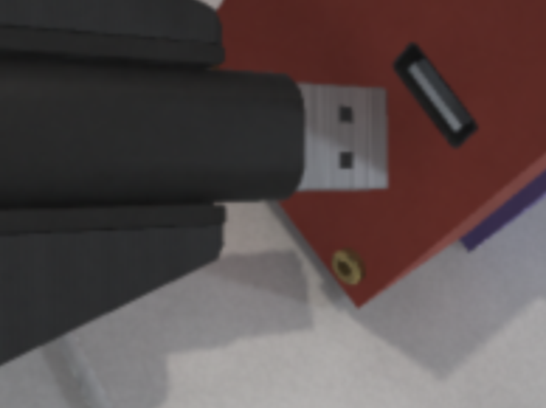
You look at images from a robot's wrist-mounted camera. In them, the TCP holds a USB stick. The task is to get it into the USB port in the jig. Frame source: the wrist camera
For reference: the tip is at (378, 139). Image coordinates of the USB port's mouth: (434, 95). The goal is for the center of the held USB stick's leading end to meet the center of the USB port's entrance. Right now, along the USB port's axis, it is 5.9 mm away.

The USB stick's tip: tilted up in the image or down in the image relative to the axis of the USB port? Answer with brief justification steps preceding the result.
Tip at (378, 139)
30 mm back along its center line: (117, 134)
If it were straight, that would be at (169, 247)
The difference has a component of 126.7 px up in the image
At about 10.34 px/mm, that's 126.7 / 10.34 = 12.3 mm
Its back end leans asin(12.3 / 30) = 24° that way, so its tip points down in the image
Answer: Down
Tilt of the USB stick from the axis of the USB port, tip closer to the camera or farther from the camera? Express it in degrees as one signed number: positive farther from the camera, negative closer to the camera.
-6
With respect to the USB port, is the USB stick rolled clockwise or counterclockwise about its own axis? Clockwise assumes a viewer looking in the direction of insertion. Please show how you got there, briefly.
Across its tip, its midline runs from (377, 89) to (378, 188)
Matched to the USB port, that would run from (365, 96) to (391, 183)
So it's rolled about 28° clockwise
Answer: Clockwise
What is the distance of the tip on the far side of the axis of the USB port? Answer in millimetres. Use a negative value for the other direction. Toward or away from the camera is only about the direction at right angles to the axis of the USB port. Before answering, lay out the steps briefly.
Tip at (378, 139), USB port at (434, 95)
Gap along the axis ≈ 5.9 mm
Pushed straight in, it lands at (410, 122)
Its miss has a component of 33.9 px farther from the camera
Scale that way ≈ 5.69 px/mm
Offset = 33.9 / 5.69 = 6.0 mm
Answer: 6.0
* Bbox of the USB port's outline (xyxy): [393, 43, 476, 147]
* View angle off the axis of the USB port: 45°
